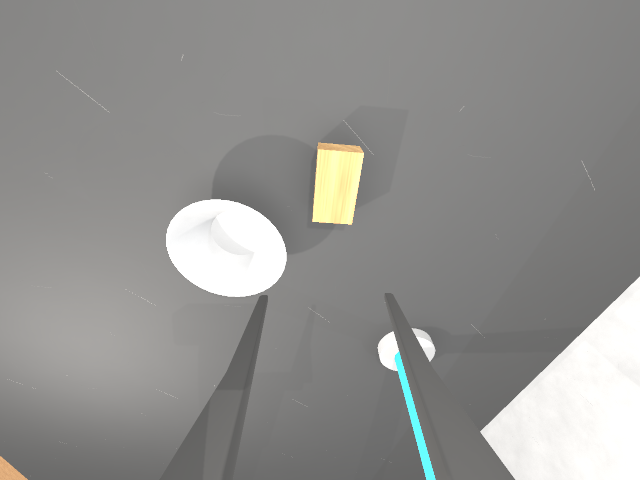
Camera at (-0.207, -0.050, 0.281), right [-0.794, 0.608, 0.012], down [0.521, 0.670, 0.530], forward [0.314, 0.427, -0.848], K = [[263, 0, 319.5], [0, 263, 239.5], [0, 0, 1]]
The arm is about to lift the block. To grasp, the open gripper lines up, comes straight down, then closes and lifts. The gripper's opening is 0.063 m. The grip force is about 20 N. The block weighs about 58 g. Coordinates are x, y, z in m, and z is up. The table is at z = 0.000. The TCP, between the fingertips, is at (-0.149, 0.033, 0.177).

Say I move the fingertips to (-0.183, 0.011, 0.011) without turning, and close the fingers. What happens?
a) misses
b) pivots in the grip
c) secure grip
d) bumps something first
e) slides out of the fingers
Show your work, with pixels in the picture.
Open fingertips: (303, 150) and (366, 149)
Their height above the table: 0.011 m
Way in: clear.
The fingers overlap it by 0.019 m from their tips.
Width at the pads: 0.043 m
Once gripped, the pads press on it head-on.
Weight: about 58 g
Center of mass: (335, 184), 0.036 m horizontally from the middle of where it's gripped
The pads can hold that.
Answer: c
